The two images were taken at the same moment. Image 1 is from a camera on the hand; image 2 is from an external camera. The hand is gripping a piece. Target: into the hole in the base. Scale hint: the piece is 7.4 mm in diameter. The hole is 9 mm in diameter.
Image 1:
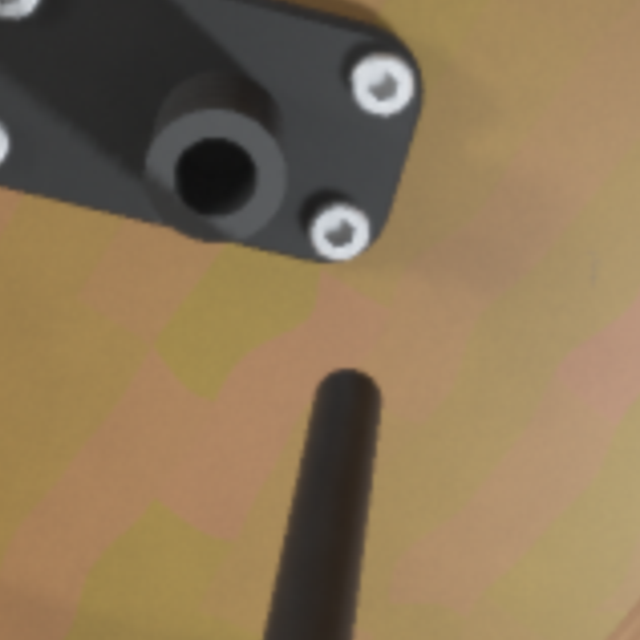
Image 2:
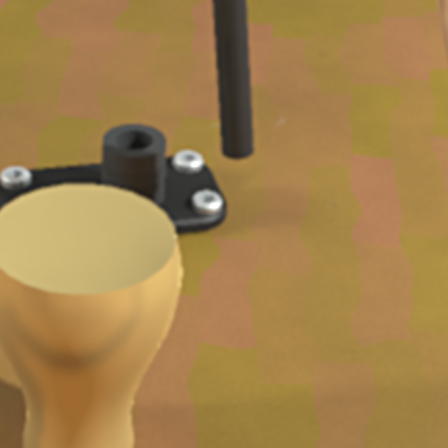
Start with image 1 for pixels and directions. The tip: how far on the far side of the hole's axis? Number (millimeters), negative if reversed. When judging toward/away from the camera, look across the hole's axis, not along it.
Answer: 23.0
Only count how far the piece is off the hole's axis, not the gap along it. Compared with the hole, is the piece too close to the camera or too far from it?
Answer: Too far
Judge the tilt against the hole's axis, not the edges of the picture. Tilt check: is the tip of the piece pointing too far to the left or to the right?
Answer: right
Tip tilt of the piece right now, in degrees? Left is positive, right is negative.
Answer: -7°
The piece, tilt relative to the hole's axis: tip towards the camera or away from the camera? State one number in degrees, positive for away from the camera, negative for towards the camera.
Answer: 0
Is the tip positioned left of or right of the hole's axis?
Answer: right
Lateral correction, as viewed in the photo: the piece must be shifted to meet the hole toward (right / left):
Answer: Left
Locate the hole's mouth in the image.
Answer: (215, 177)
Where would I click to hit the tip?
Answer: (348, 399)
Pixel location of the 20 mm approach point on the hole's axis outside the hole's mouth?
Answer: (207, 247)
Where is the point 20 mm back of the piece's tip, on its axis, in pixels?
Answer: (332, 494)
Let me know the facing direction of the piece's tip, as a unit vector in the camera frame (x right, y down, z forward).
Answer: [0.07, -0.35, 0.93]
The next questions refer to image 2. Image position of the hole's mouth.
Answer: (134, 140)
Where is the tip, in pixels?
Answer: (237, 150)
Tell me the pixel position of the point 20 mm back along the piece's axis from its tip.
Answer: (233, 73)
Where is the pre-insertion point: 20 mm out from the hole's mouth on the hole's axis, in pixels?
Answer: (136, 64)
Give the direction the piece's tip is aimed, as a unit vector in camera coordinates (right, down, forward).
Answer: [0.07, 0.89, 0.45]
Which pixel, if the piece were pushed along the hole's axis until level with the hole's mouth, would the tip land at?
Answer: (236, 175)
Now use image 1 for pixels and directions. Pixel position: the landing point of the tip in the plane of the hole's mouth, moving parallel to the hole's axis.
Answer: (346, 372)
